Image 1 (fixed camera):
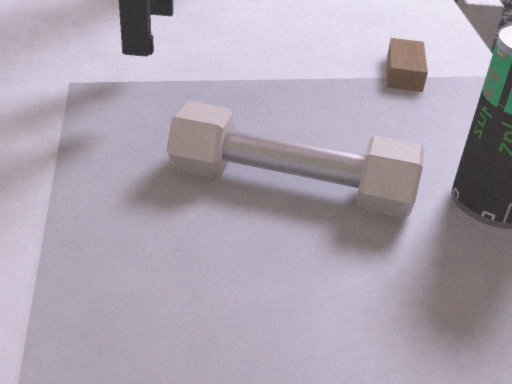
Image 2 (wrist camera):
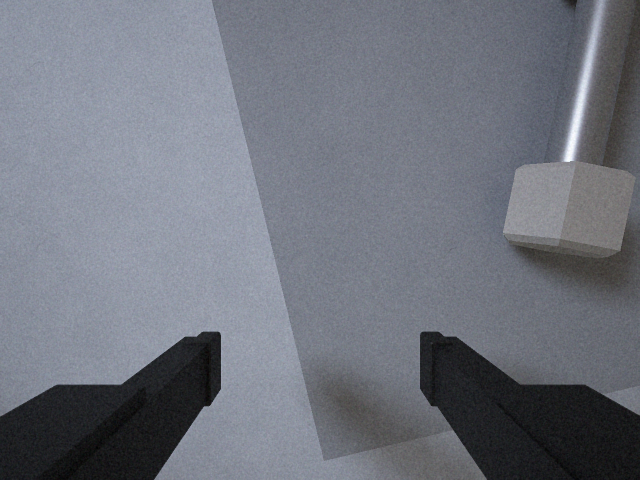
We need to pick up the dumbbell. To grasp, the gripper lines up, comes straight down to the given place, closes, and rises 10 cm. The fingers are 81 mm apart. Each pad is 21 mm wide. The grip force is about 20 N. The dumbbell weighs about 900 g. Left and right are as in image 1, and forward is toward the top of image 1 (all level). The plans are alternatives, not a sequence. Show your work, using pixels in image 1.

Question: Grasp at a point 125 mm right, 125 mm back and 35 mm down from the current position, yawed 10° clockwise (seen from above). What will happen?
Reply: Open fingertips: (285, 179) and (306, 124)
Their height above the table: 20 mm
Way in: clear.
The fingers overlap it by 15 mm from their tips.
Width at the pads: 24 mm
Once gripped, the pads press on it head-on.
Weight: about 900 g
Center of mass: (293, 158), 1 mm horizontally from the middle of where it's gripped
The pads can hold that.
Answer: It's held firmly, and lifts cleanly.

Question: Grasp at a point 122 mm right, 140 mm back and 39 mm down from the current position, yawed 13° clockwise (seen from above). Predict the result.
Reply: Open fingertips: (278, 195) and (305, 138)
Their height above the table: 16 mm
Way in: clear.
The fingers overlap it by 19 mm from their tips.
Width at the pads: 24 mm
Once gripped, the pads press on it head-on.
Weight: about 900 g
Center of mass: (293, 158), 1 mm horizontally from the middle of where it's gripped
The pads can hold that.
Answer: It's held firmly, and lifts cleanly.

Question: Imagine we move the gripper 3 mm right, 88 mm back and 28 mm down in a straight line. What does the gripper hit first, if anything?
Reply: Path of the gripper's tip: (149, 31) to (138, 108)
Height above the table: 55 mm to 27 mm
Nothing is in the way.
Answer: Nothing

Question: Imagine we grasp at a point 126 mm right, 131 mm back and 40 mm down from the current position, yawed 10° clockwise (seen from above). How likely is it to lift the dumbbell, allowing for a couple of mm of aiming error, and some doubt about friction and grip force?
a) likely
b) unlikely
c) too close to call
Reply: Open fingertips: (286, 189) and (307, 133)
Their height above the table: 15 mm
Way in: clear.
The fingers overlap it by 20 mm from their tips.
Width at the pads: 23 mm
Once gripped, the pads press on it head-on.
Weight: about 900 g
Center of mass: (293, 158), 2 mm horizontally from the middle of where it's gripped
The pads can hold that.
Answer: a

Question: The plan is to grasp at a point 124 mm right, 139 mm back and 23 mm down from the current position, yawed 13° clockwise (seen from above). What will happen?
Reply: Open fingertips: (283, 176) and (310, 120)
Their height above the table: 32 mm
Way in: clear.
The fingers overlap it by 3 mm from their tips.
They meet a corner or a slope.
That's too steep for friction to hold.
Answer: It slips out of the fingers as they lift.

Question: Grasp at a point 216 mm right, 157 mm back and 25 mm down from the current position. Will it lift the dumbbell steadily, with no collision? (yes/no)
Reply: Open fingertips: (441, 203) and (422, 139)
Their height above the table: 30 mm
Way in: clear.
The fingers overlap it by 16 mm from their tips.
They meet a corner or a slope.
That's too steep for friction to hold.
Answer: no

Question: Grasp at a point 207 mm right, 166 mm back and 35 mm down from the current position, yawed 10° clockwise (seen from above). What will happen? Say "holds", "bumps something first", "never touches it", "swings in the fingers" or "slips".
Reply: Open fingertips: (415, 221) and (419, 157)
Their height above the table: 20 mm
Way in: clear.
The fingers overlap it by 26 mm from their tips.
Width at the pads: 52 mm
Once gripped, the pads press on it head-on.
Weight: about 900 g
Center of mass: (293, 158), 86 mm horizontally from the middle of where it's gripped
That's more twist than the pads can resist.
Answer: swings in the fingers
